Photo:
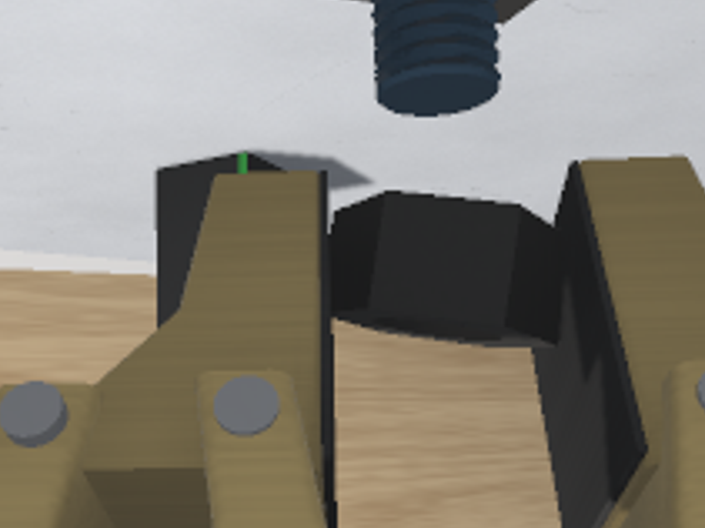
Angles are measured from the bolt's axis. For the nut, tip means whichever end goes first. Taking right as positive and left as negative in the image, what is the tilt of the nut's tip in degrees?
10°

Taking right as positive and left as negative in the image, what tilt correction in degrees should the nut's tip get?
-10°

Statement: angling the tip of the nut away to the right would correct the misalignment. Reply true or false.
false

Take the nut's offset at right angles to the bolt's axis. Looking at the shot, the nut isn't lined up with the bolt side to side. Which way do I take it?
Left
